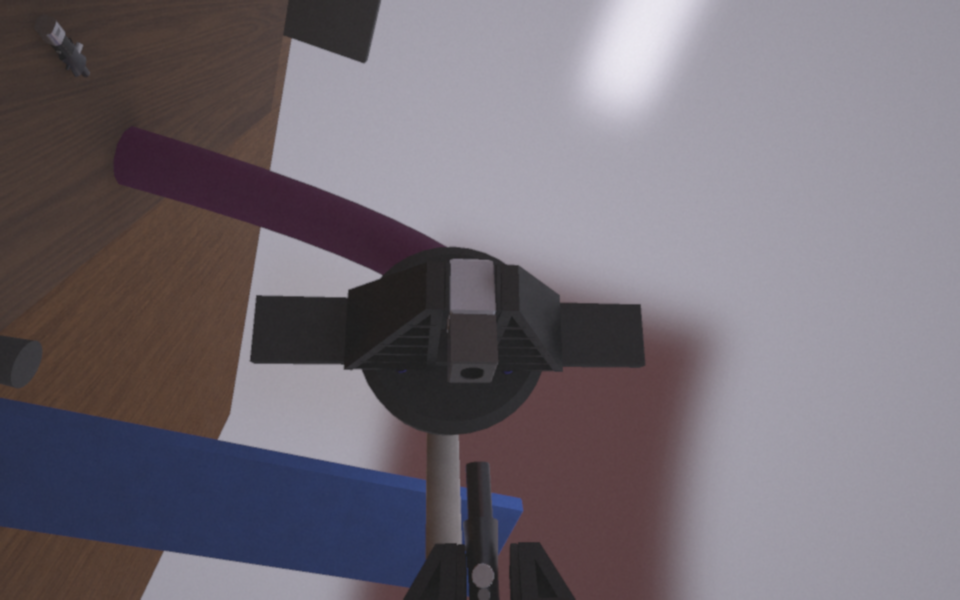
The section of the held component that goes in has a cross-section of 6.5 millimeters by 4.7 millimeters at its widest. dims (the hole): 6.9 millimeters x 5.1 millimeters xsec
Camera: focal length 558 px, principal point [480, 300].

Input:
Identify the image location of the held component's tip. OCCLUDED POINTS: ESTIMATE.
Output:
[477, 464]

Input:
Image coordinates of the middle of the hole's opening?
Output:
[472, 373]

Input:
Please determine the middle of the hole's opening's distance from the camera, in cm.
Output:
12.4 cm

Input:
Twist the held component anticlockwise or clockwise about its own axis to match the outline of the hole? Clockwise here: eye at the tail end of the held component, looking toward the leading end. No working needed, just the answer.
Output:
Clockwise

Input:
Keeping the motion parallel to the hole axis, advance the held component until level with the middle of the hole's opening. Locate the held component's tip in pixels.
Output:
[474, 367]

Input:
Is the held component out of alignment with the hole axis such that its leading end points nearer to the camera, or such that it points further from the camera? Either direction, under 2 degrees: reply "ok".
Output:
ok

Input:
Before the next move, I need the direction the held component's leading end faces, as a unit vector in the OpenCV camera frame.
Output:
[-0.05, -0.88, 0.47]

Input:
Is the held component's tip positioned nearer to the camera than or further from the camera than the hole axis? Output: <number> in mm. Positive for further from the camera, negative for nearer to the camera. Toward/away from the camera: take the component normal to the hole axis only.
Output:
-3.6

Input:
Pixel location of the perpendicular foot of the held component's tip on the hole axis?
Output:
[474, 468]

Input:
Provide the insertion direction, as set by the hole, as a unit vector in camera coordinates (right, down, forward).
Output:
[-0.03, -0.88, 0.48]
